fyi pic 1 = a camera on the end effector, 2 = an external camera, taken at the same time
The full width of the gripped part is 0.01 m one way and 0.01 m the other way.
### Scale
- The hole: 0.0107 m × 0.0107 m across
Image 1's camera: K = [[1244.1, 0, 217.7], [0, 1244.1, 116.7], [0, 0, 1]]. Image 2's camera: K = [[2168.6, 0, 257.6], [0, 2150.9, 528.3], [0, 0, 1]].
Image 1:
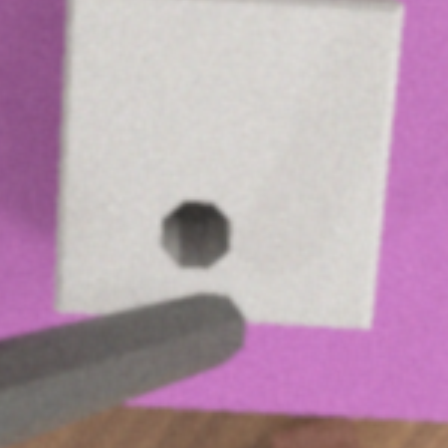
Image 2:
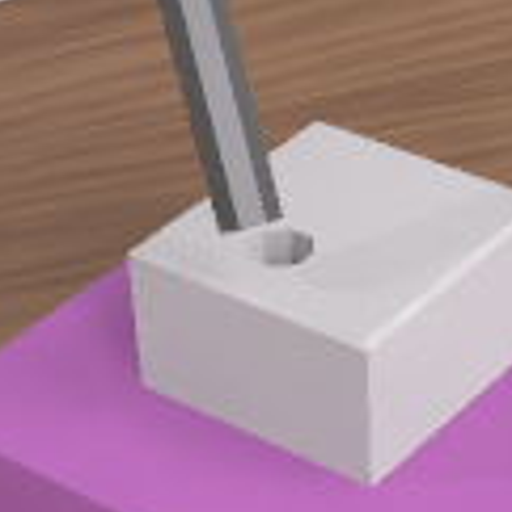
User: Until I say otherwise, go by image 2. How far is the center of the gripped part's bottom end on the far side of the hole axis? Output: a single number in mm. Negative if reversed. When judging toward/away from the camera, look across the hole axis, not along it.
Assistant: -10

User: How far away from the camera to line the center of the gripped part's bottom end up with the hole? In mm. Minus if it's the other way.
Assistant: 10
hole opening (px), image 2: (280, 247)
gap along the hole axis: 11 mm
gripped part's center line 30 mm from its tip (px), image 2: (200, 33)
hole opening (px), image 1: (196, 235)
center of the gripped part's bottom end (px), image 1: (213, 328)
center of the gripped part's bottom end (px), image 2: (250, 224)
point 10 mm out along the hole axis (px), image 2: (276, 195)
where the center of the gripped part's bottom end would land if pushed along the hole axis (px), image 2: (255, 283)
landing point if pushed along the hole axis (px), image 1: (211, 299)

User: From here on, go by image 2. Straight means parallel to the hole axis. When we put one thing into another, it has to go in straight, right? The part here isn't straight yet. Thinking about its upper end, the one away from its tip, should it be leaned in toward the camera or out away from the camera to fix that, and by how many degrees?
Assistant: In toward the camera, 27 degrees.

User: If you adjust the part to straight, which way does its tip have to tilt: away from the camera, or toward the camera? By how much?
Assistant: Away from the camera, 27 degrees
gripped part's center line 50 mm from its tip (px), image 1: (28, 384)
